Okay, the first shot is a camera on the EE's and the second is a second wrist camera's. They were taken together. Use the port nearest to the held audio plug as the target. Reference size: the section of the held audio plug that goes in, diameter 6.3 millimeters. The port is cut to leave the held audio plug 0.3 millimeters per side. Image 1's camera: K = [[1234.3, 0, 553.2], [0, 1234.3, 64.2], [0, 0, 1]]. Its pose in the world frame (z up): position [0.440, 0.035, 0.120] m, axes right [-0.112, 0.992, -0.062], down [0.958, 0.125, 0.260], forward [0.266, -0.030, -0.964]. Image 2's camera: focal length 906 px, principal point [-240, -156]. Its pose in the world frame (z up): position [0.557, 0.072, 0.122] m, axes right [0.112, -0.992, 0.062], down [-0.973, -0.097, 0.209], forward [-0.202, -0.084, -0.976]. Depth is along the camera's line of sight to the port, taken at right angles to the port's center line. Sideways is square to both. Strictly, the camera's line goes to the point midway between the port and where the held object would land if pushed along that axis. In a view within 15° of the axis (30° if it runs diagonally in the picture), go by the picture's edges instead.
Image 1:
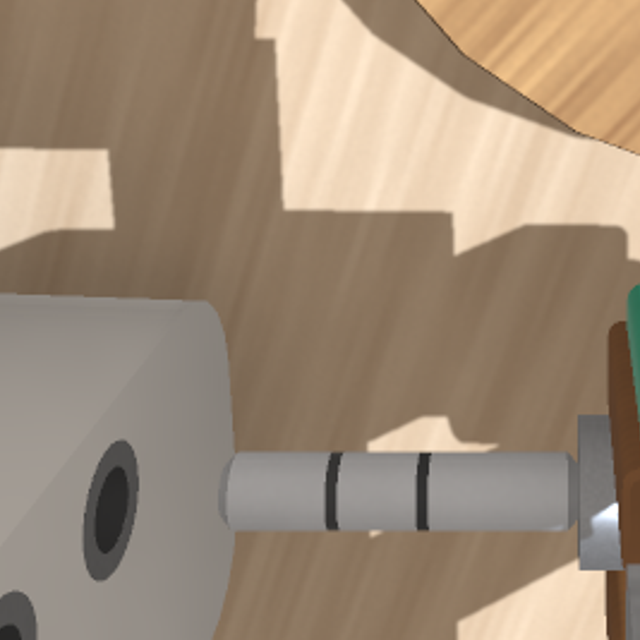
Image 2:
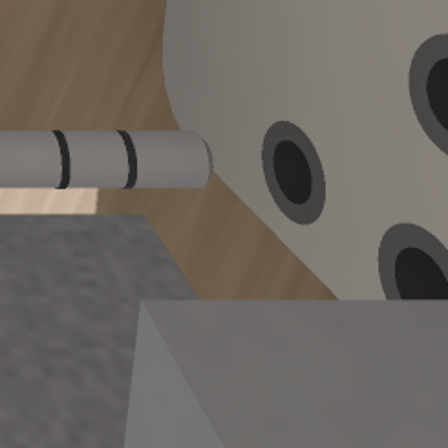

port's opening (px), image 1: [111, 509]
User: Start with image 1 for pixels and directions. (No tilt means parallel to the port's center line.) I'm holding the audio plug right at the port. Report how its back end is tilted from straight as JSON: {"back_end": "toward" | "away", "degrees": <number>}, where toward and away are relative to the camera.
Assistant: {"back_end": "away", "degrees": 3}
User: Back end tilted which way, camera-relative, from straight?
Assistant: Away from the camera.
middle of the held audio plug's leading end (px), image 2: [203, 159]
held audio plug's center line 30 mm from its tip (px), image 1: [578, 491]
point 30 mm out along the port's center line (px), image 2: [31, 179]
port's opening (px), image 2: [292, 171]
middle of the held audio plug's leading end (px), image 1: [225, 491]
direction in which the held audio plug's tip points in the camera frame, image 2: [1.00, 0.00, 0.00]
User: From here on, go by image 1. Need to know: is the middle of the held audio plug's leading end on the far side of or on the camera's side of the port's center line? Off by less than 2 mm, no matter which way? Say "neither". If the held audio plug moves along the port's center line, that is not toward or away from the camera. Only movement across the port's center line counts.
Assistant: far side
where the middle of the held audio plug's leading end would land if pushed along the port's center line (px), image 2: [275, 157]
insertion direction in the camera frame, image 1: [-1.00, -0.02, 0.06]
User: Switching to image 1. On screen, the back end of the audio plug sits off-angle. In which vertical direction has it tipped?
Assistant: Up
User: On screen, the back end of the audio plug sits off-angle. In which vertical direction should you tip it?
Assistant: Down
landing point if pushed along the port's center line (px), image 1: [126, 486]
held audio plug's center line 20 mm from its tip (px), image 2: [31, 159]
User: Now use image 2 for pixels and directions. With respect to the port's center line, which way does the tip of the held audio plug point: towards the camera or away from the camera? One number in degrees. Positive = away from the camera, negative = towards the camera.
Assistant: -3
